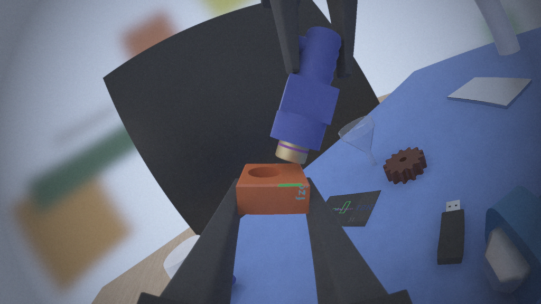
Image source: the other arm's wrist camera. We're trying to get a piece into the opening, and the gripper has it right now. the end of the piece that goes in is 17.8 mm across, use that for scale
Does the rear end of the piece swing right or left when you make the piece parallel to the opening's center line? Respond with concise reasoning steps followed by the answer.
Tip at [289, 159]
50 mm back along its center line: [313, 76]
If it were straight, that would be at [289, 70]
The difference has a component of 25.0 px right
At about 1.76 px/mm, that's 25.0 / 1.76 = 14.2 mm
Its rear end leans asin(14.2 / 50) = 16° that way, so its tip points left
=> left
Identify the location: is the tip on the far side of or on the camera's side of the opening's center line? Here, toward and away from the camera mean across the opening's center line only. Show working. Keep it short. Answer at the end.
Tip at [289, 159], opening at [264, 171]
Gap along the axis ≈ 5.1 mm
Pushed straight in, it lands at [289, 167]
Its miss has a component of 4.0 px away from the camera
Scale that way ≈ 0.55 px/mm
Offset = 4.0 / 0.55 = 7.3 mm
=> far side
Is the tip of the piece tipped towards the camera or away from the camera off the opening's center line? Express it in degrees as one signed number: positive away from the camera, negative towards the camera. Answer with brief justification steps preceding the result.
If it were straight, the piece would be seen about 75° from end-on
It's seen about 82° from end-on
Its rear end leans 82 - 75 = 7° away from the camera, so its tip points towards the camera
=> -7
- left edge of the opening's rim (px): [248, 171]
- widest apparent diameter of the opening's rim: 34 px
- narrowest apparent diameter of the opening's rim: 11 px
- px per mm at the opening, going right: 1.8
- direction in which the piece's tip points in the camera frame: [-0.27, 0.95, 0.12]
